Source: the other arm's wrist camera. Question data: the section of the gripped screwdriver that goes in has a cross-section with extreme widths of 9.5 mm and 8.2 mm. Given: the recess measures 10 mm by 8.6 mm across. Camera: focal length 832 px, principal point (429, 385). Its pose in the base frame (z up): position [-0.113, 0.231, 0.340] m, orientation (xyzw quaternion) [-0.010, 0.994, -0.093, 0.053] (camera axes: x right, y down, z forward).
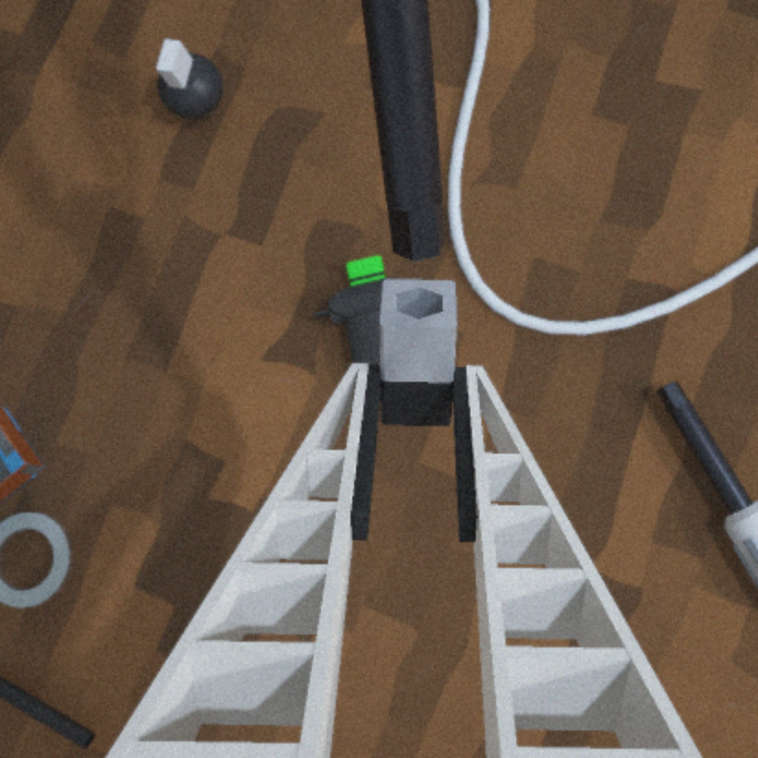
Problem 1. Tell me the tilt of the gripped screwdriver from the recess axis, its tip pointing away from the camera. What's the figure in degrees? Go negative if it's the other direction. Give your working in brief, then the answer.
If it were straight, the gripped screwdriver would be seen about 59° from end-on
It's seen about 59° from end-on
Its back end leans 59 - 59 = 0°
Answer: 0
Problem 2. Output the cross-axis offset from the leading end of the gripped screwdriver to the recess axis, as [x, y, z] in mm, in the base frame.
[-0.2, 1.4, 1.1]
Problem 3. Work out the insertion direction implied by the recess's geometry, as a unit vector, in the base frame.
[0.09, 0.63, -0.78]
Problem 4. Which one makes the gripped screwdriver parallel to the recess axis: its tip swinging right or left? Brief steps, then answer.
Tip at (419, 249)
30 mm back along its center line: (402, 76)
If it were straight, that would be at (423, 75)
The difference has a component of 21.2 px left
At about 6.71 px/mm, that's 21.2 / 6.71 = 3.2 mm
Its back end leans asin(3.2 / 30) = 6° that way, so its tip points right
Answer: Left
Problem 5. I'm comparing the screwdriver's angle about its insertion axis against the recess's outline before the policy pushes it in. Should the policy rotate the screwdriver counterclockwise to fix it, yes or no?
Yes.
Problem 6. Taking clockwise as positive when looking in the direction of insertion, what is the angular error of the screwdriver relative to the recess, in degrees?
12°
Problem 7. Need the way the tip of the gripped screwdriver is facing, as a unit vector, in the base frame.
[-0.02, 0.62, -0.79]
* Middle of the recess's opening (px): (418, 302)
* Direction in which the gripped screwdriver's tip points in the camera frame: [0.08, 0.75, 0.65]
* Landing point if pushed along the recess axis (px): (418, 296)
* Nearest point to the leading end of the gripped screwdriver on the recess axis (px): (419, 254)
